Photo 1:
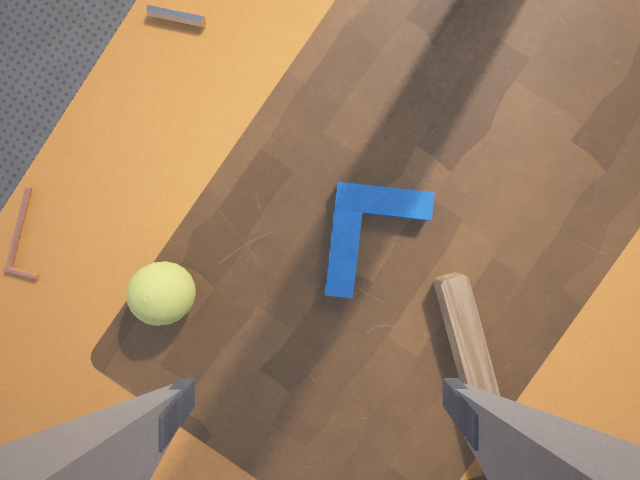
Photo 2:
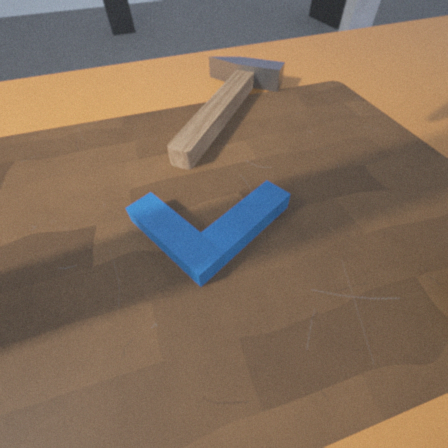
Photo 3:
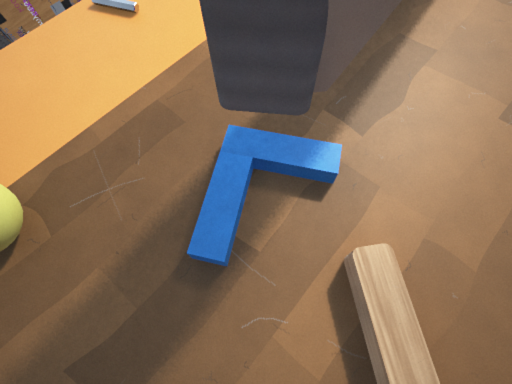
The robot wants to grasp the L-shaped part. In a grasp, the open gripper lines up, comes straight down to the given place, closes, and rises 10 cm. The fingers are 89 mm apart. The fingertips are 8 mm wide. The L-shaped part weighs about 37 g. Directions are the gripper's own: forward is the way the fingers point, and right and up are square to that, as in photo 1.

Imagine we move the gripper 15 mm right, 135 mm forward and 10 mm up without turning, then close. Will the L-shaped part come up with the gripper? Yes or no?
No
